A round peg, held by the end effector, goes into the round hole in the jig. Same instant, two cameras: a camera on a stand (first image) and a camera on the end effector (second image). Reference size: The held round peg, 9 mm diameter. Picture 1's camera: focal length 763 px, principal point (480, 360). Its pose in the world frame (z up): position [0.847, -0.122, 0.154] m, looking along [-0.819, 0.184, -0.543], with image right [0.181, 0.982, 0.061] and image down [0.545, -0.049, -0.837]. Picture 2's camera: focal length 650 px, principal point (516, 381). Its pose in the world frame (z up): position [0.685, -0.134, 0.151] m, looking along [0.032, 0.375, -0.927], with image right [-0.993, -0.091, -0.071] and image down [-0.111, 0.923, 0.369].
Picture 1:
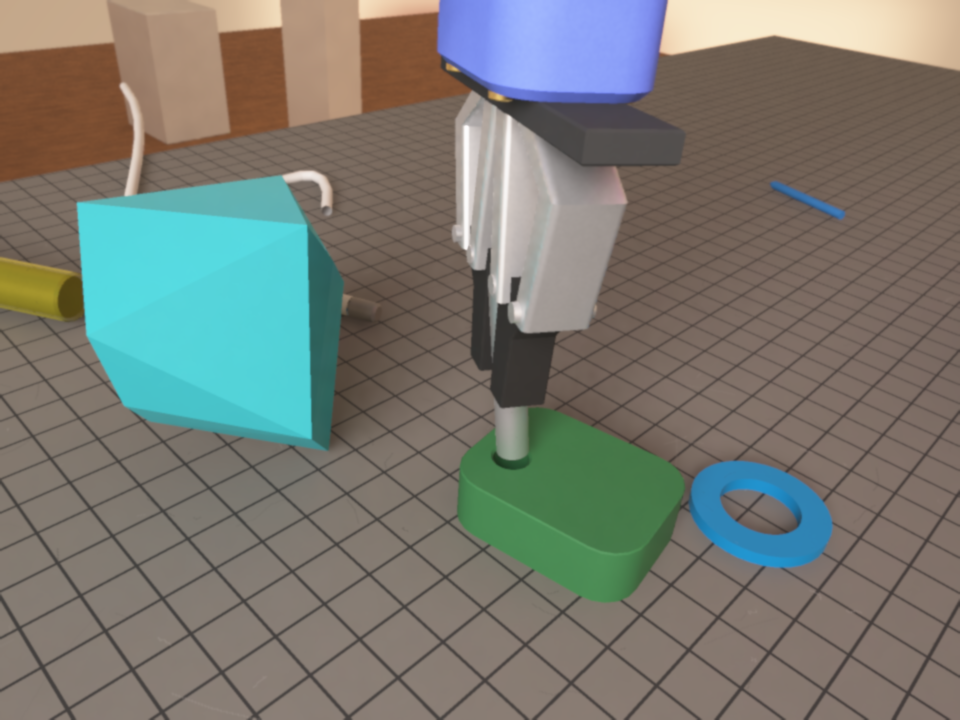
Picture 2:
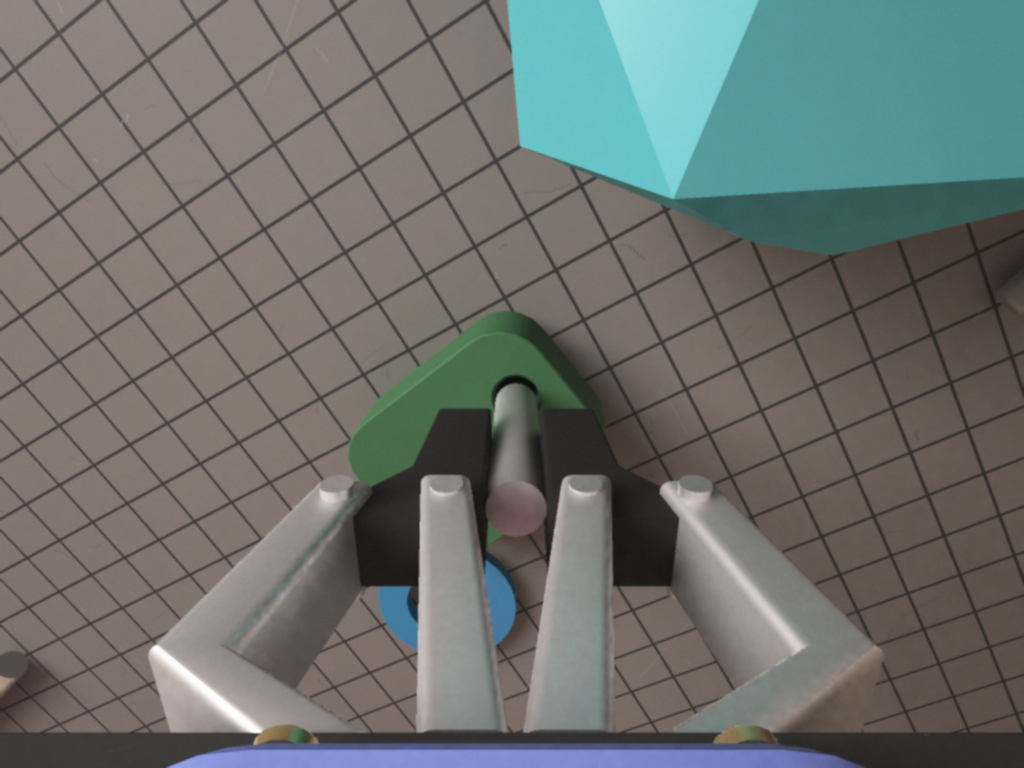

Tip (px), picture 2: (516, 403)
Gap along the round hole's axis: 2.2 mm
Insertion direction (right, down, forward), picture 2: [0.07, -0.37, 0.93]
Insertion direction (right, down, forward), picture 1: [-0.06, 0.84, 0.54]
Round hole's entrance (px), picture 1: (511, 456)
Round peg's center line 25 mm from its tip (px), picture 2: (516, 445)
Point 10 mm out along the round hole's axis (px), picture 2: (513, 417)
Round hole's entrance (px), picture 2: (516, 398)
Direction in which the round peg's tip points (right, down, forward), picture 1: [0.05, 0.86, 0.51]

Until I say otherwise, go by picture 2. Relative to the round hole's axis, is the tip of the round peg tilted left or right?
Left

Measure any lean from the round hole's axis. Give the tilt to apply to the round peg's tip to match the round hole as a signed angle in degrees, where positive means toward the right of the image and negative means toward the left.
+3.1°
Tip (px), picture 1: (512, 449)
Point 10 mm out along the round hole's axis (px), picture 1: (514, 427)
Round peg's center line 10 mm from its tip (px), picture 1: (511, 420)

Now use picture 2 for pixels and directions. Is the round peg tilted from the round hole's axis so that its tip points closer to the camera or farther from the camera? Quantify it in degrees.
6.1° farther
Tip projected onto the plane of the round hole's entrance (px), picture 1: (512, 455)
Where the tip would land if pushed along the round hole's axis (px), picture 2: (516, 399)
